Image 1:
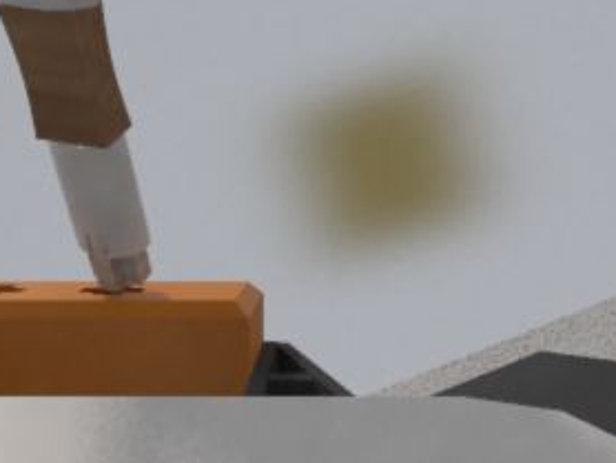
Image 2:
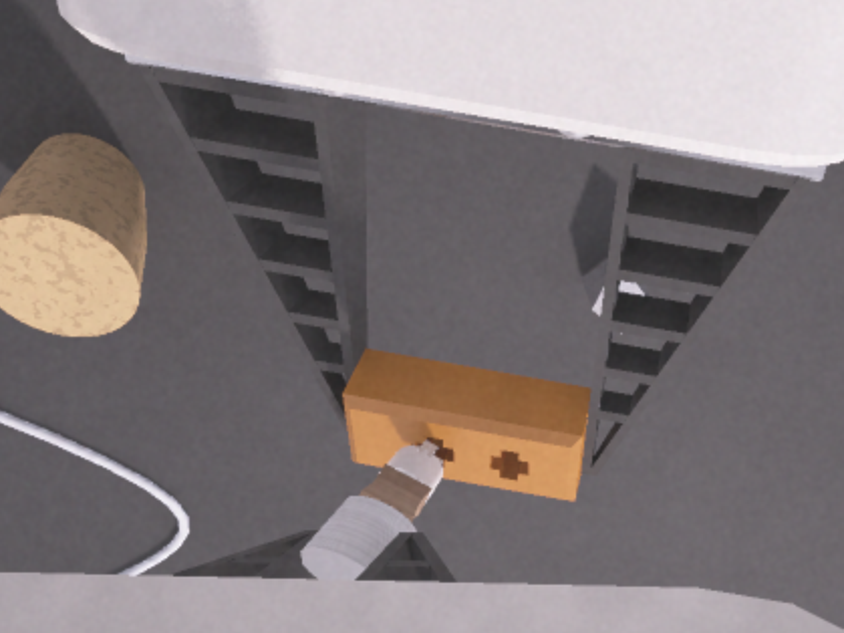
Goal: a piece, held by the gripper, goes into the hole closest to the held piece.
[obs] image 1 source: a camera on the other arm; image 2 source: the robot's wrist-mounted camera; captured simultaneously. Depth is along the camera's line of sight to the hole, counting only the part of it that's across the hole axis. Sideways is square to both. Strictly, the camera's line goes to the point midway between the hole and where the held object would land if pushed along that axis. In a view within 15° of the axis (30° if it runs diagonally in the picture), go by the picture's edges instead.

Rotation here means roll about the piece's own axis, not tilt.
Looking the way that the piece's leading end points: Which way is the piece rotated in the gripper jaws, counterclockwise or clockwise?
Clockwise
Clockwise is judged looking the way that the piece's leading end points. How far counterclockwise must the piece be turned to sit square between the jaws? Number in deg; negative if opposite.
29
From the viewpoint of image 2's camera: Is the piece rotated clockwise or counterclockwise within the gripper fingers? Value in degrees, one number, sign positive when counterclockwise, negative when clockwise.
-29
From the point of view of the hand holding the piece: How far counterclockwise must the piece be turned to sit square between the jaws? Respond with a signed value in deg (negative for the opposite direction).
29
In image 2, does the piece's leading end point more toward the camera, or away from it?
Away
